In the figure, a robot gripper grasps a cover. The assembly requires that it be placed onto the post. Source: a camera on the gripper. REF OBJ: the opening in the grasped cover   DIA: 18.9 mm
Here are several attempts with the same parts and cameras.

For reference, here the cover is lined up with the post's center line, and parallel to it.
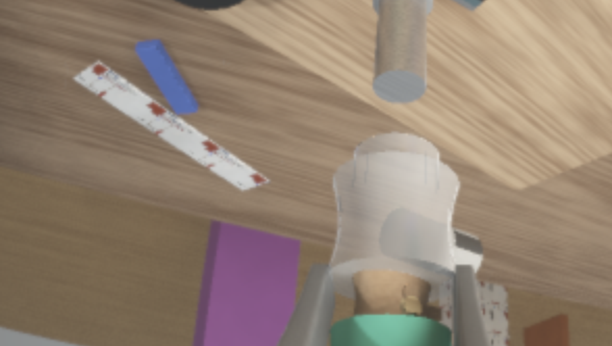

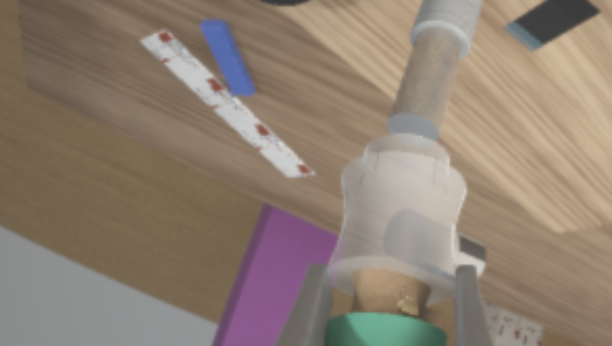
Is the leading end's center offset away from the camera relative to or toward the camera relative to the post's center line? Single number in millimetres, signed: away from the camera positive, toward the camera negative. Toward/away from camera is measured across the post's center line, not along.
-8.0
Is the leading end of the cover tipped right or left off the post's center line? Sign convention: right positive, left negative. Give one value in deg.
-9
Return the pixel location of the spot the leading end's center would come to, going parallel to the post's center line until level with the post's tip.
(418, 117)
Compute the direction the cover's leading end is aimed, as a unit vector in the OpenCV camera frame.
[0.09, -0.90, 0.44]
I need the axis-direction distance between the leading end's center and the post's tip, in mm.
15.7

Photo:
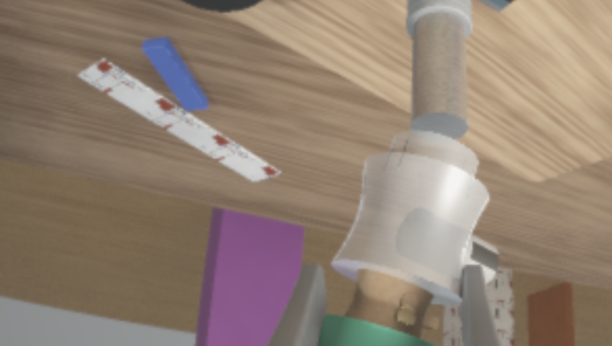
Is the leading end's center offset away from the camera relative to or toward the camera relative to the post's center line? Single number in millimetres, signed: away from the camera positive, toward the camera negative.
-2.7
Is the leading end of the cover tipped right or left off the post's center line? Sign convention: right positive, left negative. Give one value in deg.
15
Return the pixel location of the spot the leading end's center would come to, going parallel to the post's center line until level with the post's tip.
(435, 123)
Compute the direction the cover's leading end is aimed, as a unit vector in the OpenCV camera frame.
[0.27, -0.92, 0.28]
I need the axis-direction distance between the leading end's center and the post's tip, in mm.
10.0
